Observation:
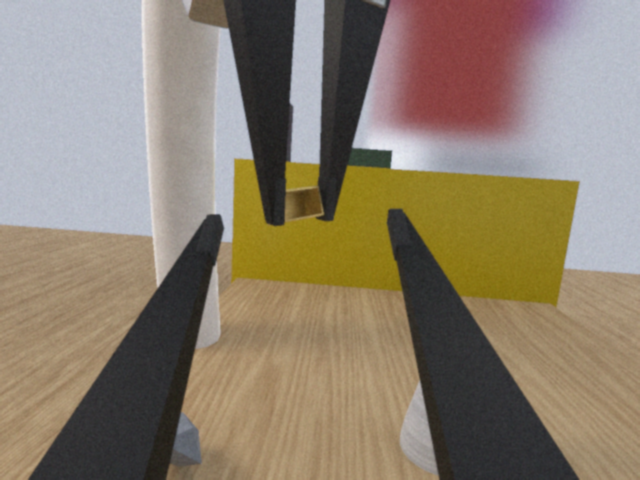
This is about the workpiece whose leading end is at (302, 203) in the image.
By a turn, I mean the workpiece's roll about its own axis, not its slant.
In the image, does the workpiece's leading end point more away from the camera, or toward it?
Toward
